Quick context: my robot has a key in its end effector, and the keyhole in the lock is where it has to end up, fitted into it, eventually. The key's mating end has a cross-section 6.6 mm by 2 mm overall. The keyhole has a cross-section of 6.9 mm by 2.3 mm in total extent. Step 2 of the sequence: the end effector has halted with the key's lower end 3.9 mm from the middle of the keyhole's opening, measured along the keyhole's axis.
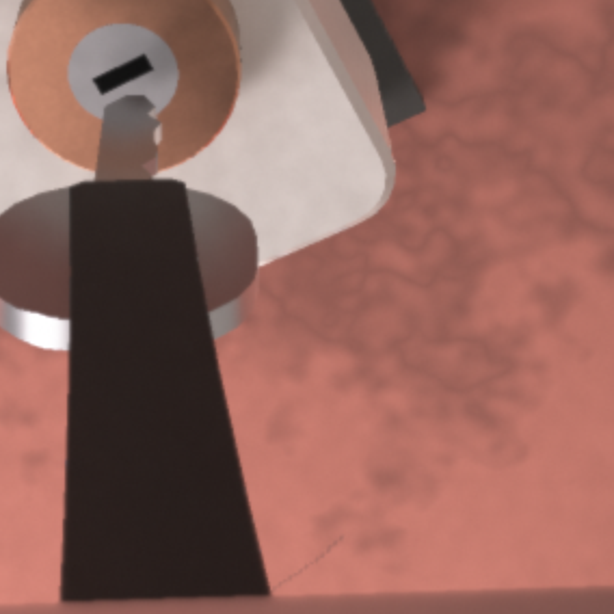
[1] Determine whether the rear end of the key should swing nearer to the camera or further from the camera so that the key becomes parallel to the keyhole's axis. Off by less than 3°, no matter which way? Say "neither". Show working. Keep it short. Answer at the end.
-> If it were straight, the key would be seen about 26° from end-on
It's seen about 25° from end-on
Its rear end leans 26 - 25 = 1° nearer to the camera, so its tip points further from the camera
Answer: neither
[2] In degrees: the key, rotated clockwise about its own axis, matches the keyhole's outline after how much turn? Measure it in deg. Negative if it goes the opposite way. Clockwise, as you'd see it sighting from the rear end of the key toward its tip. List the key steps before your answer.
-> Across its tip, its midline runs from (126, 103) to (144, 103)
Matched to the keyhole, that would run from (127, 106) to (143, 99)
So it's rolled about 28° clockwise
Answer: -28
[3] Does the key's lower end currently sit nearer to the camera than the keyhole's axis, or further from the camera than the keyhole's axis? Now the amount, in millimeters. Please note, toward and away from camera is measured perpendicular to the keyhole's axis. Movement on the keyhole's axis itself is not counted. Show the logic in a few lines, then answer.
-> Tip at (135, 103), keyhole at (122, 74)
Gap along the axis ≈ 3.9 mm
Pushed straight in, it lands at (137, 88)
Its miss has a component of 12.6 px further from the camera
Scale that way ≈ 7.93 px/mm
Offset = 12.6 / 7.93 = 1.6 mm
Answer: further, 1.6 mm
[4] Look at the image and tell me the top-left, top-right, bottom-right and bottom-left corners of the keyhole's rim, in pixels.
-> (91, 78), (144, 53), (154, 69), (101, 95)
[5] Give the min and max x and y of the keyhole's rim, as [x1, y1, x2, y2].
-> [91, 53, 154, 95]
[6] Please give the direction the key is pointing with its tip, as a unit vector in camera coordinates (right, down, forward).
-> [0.08, -0.41, 0.91]
